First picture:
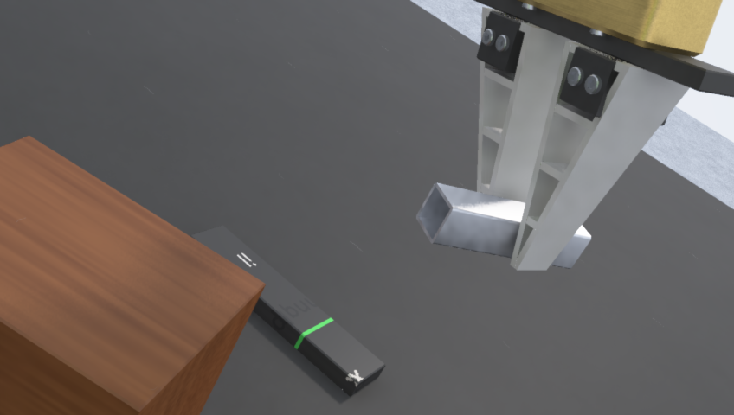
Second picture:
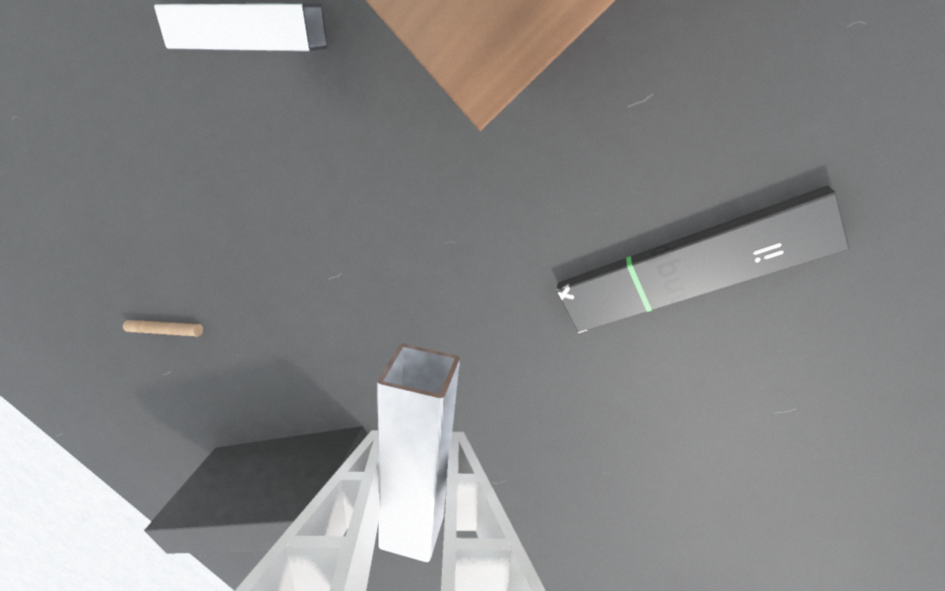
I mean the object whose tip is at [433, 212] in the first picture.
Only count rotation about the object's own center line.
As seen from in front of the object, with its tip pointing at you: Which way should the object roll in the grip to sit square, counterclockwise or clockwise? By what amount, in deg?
13.0° counterclockwise

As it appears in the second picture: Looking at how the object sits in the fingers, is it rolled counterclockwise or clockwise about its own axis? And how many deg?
13.0° clockwise

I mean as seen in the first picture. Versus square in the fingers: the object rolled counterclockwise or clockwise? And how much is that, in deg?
13.0° clockwise

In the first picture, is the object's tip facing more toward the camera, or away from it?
Toward
